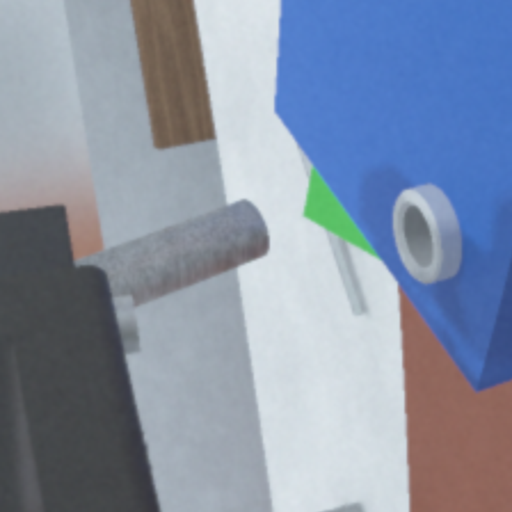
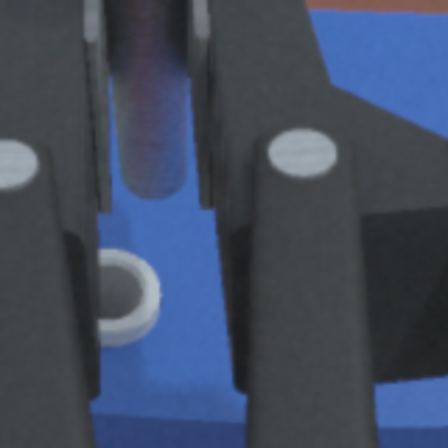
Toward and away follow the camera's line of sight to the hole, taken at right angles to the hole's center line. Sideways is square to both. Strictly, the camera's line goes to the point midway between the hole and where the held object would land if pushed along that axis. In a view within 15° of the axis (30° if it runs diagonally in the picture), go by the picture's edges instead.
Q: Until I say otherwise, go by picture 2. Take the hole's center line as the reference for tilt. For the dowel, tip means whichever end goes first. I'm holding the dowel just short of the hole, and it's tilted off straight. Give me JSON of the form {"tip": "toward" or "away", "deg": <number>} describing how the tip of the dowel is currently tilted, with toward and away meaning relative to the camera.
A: {"tip": "away", "deg": 11}

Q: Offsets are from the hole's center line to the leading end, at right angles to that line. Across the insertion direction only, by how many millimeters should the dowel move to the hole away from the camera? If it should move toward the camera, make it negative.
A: -3 mm

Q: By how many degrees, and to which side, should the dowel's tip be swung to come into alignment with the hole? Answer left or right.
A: 2 degrees, left

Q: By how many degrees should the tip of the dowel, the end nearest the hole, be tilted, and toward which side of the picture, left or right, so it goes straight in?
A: 2° to the left

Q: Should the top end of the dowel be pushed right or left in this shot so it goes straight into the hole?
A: Right.

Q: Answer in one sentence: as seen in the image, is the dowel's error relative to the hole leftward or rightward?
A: Its error is rightward.
